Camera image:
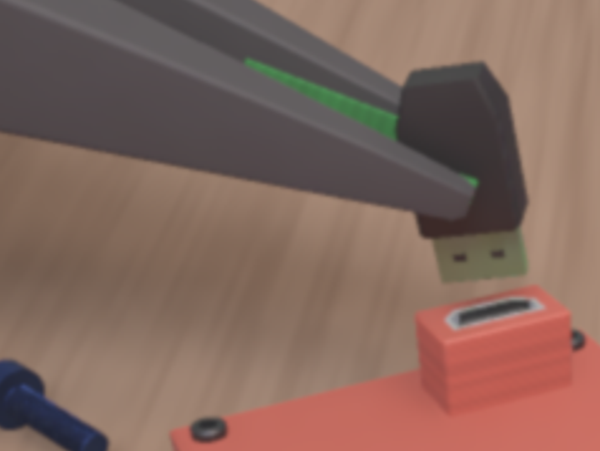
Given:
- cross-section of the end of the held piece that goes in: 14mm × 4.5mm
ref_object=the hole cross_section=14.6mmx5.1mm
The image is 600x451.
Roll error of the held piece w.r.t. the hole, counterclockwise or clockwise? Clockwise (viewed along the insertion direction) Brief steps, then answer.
Across its tip, its midline runs from (444, 277) to (528, 269)
Matched to the hole, that would run from (447, 288) to (525, 259)
So it's rolled about 34° clockwise
Answer: Clockwise
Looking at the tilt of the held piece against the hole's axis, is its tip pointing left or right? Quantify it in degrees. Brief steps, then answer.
Tip at (486, 273)
30 mm back along its center line: (447, 91)
If it were straight, that would be at (473, 84)
The difference has a component of 26.9 px left
At about 6.72 px/mm, that's 26.9 / 6.72 = 4.0 mm
Its rear end leans asin(4.0 / 30) = 8° that way, so its tip points right
Answer: 8° right
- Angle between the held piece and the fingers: 61°
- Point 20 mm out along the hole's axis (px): (484, 192)
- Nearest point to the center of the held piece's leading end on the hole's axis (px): (489, 272)
